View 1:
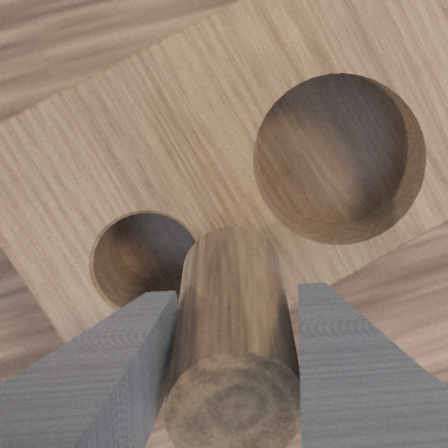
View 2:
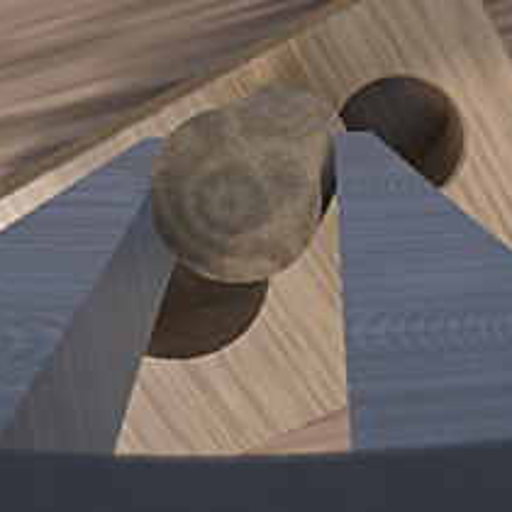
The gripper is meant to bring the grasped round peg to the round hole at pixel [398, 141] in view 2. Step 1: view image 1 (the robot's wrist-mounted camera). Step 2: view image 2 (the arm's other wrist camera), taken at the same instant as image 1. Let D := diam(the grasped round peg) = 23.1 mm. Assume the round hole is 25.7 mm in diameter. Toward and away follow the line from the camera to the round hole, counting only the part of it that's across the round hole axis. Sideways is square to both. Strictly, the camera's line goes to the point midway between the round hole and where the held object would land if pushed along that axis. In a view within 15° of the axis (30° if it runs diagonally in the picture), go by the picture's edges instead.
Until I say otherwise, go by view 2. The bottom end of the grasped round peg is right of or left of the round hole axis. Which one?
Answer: Left
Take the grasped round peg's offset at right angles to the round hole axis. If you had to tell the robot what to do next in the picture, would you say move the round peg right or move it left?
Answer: I'd say move it right.
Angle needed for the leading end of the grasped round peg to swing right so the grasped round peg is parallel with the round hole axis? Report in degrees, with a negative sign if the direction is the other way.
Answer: -4.1
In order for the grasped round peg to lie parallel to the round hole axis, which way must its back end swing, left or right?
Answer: Right
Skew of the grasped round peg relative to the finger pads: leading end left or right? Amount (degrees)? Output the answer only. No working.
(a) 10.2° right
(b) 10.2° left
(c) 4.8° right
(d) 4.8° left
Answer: c
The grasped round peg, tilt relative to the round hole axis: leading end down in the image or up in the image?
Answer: Down
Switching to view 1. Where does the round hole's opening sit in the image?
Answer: x=147, y=264
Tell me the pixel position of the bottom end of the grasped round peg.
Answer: x=232, y=271
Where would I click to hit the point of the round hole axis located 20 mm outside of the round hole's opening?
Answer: x=130, y=289
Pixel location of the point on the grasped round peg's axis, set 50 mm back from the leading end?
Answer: x=235, y=390
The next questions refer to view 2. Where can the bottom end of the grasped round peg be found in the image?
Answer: x=288, y=149
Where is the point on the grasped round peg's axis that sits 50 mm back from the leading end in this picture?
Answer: x=241, y=189
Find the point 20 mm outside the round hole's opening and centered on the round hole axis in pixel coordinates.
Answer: x=405, y=169
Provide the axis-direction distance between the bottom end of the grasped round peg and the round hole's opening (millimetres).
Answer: 6.6 mm
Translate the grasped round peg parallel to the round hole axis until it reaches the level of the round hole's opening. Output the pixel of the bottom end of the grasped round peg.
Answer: x=290, y=141
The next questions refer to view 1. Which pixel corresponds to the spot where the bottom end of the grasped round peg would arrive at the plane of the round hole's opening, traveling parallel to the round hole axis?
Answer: x=234, y=263
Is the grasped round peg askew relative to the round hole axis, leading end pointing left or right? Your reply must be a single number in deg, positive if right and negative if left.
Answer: -7.2
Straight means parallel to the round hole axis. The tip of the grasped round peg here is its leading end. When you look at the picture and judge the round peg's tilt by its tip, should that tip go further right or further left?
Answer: The tip should go further right.
